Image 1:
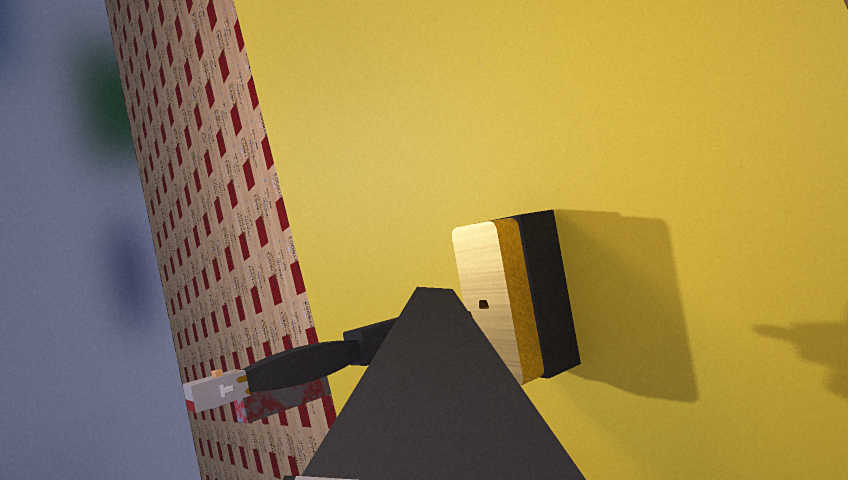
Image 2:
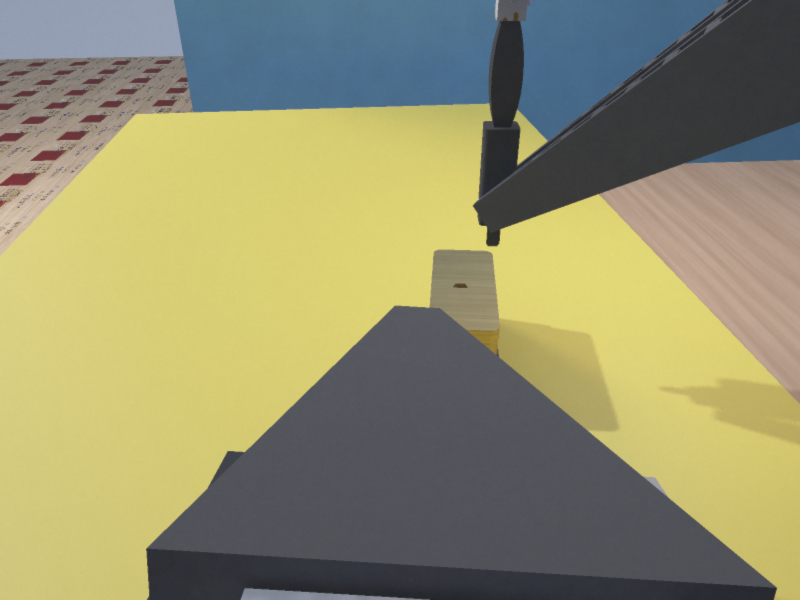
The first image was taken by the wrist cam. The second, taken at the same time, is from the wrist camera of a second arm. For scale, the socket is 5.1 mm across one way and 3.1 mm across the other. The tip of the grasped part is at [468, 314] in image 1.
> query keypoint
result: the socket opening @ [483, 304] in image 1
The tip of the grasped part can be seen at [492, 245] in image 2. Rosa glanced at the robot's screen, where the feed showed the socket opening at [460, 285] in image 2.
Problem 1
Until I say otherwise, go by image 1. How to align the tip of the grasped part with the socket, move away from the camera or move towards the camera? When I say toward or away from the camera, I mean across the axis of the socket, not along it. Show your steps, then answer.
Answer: Image 1: leading end at [468, 314], socket at [483, 304]
Image 2: leading end at [492, 245], socket at [460, 285]
Let g be the gap along the axis, d the offset away from image 1's camera, and s the offset downward in image 1
s ≈ 1.7 mm
In image 1 it looks 5.3 mm out along the axis: 0.74 g + 0.67 d = 5.3
In image 2 it looks 9.9 mm across the axis (right is positive): -0.98 d + 0.21 s = 9.9
Solving: g = 16.0 mm, d = -9.7 mm
Final answer: away
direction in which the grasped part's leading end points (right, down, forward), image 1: [0.78, -0.13, 0.61]
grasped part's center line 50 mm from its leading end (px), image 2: [504, 93]
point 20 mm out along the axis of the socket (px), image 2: [463, 233]
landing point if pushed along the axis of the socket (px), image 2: [488, 286]
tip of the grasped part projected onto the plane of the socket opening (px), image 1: [504, 303]
